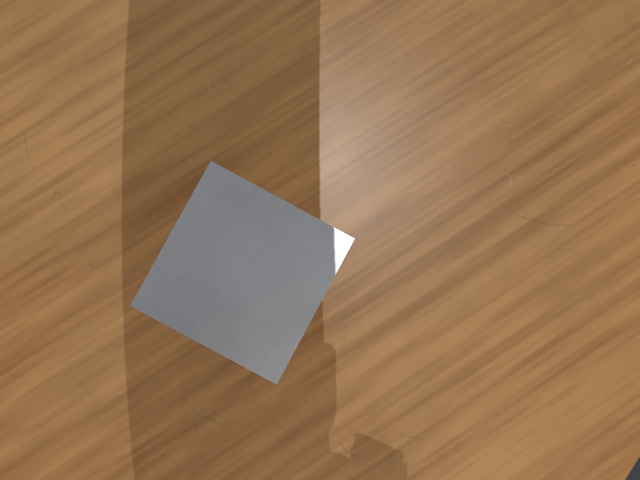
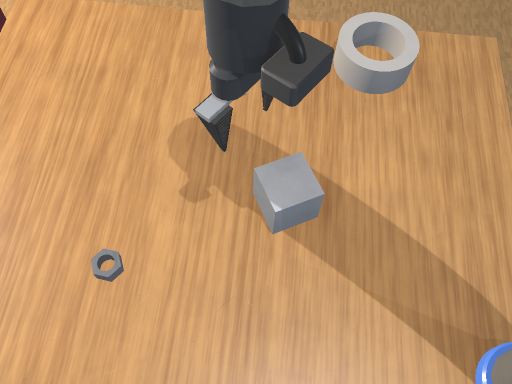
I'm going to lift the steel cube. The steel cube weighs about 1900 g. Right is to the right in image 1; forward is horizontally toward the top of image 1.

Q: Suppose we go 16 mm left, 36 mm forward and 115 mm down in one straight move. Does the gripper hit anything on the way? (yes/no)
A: yes
